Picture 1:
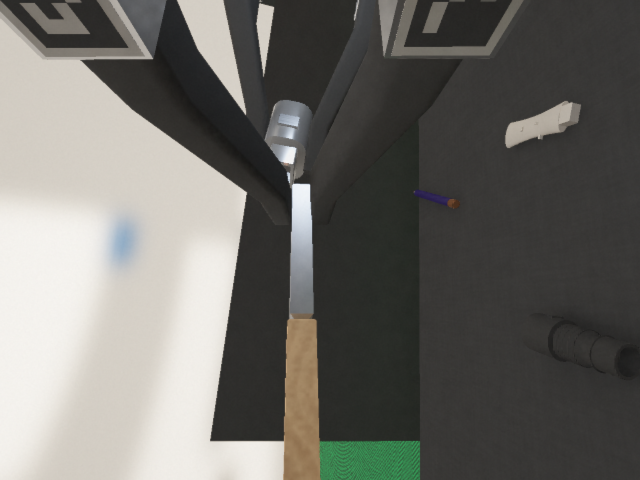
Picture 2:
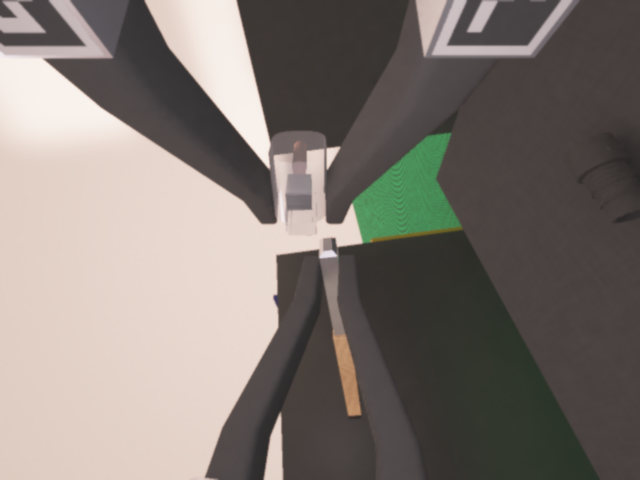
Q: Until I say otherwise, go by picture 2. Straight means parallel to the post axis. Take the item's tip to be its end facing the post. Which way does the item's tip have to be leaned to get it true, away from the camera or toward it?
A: Toward
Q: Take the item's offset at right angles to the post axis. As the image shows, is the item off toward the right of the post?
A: No
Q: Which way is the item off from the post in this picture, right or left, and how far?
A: Left, 9.6 mm
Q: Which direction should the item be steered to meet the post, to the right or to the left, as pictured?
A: It should be steered to the right.
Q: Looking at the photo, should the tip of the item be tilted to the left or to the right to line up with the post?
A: To the right.
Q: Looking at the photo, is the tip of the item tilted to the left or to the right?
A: To the left.
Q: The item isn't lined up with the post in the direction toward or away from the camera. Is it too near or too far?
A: Too far
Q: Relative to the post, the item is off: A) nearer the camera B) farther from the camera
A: B
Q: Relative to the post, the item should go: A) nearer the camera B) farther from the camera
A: A
